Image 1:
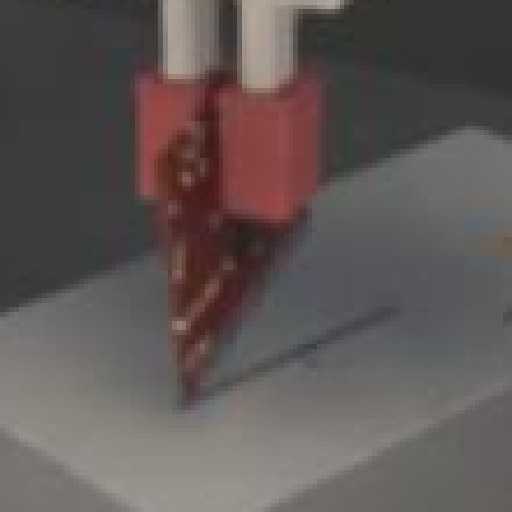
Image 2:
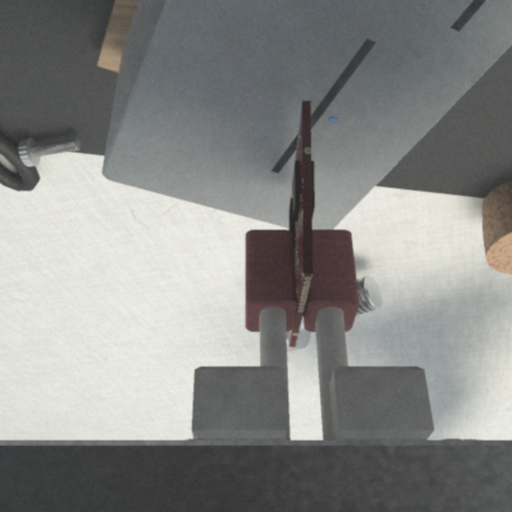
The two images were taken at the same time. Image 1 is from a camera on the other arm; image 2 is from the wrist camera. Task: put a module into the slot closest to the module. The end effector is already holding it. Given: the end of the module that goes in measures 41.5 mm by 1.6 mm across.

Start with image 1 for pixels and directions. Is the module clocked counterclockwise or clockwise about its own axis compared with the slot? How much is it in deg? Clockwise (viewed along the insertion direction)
23.9° counterclockwise

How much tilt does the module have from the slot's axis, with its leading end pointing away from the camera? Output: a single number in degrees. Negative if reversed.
7.0

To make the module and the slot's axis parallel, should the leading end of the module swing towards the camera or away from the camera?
towards

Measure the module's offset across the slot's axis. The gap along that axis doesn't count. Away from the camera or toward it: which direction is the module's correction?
Away from the camera.

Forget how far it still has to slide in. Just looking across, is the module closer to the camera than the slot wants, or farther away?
closer
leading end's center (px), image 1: (249, 309)
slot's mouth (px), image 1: (292, 355)
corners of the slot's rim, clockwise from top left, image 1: (173, 404), (392, 304), (402, 309), (183, 409)
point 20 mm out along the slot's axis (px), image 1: (291, 224)
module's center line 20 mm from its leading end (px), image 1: (235, 183)
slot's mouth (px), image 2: (317, 114)
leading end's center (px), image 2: (298, 162)
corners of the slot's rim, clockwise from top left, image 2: (367, 38), (376, 42), (278, 173), (270, 171)
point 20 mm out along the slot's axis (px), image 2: (322, 186)
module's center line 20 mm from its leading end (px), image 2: (298, 245)
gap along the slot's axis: 9 mm
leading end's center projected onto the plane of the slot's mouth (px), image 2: (296, 131)
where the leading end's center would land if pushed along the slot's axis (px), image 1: (249, 366)
